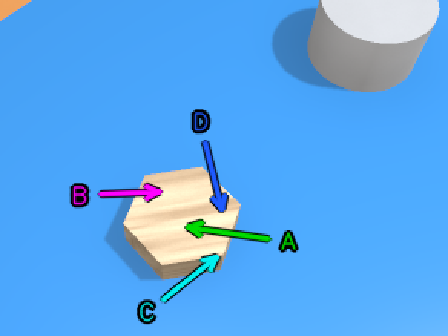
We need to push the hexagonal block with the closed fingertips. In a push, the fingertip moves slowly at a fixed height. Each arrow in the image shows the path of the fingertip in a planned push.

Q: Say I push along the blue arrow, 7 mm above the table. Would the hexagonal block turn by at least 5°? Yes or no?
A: Yes
